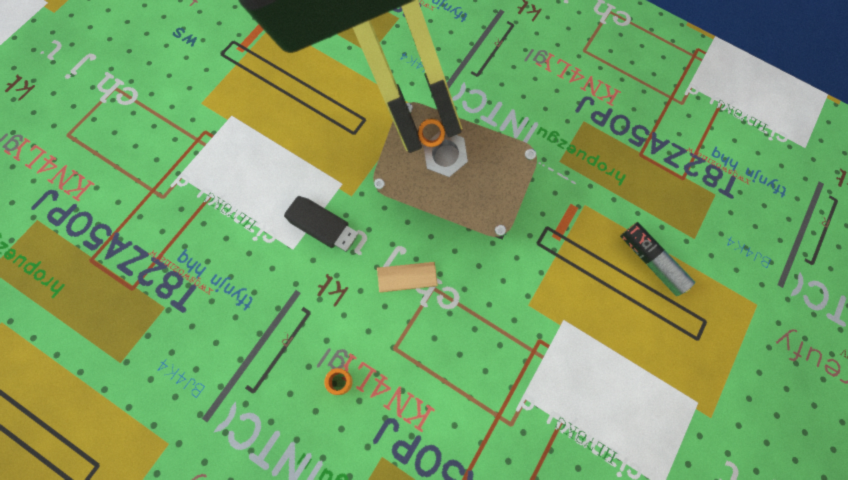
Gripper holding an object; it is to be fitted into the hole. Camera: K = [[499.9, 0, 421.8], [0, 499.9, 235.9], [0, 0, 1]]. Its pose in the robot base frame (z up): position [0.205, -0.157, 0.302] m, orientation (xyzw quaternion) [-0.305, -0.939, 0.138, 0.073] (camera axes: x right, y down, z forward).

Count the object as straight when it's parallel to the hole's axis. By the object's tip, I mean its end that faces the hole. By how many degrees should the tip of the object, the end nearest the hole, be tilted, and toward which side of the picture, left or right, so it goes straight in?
4° to the right
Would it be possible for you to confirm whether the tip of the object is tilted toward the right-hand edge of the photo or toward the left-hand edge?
It is tilted toward the left-hand edge.
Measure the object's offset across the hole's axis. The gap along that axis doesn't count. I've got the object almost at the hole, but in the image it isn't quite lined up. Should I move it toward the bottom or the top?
bottom
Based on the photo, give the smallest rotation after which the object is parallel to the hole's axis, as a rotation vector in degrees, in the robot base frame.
[11, -4, -3]
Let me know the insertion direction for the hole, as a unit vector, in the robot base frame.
[-0.33, -0.21, -0.92]
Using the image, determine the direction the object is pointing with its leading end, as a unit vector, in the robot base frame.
[-0.38, -0.40, -0.84]
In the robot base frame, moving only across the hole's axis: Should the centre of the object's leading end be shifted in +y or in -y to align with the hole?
+y
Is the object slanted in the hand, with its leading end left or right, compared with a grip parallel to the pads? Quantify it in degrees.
0 degrees
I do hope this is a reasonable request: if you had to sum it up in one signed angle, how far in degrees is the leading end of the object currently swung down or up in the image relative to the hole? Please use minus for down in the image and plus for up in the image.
+12°
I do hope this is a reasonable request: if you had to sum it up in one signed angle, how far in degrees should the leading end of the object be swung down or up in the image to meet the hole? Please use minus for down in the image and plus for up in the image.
-12°
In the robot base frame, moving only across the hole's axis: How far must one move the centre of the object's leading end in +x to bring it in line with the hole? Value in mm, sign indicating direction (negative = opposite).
0.3
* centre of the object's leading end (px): [431, 131]
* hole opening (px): [445, 153]
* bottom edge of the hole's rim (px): [445, 166]
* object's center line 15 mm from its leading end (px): [431, 133]
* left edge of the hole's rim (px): [431, 153]
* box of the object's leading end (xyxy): [418, 118, 444, 144]
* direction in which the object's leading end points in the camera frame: [0.02, -0.26, 0.96]
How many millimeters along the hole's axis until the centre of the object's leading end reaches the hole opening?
Unclear from nearly end-on: about 0 to 20 mm. A side view would help.
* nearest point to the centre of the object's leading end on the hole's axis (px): [444, 151]
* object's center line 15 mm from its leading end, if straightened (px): [429, 127]
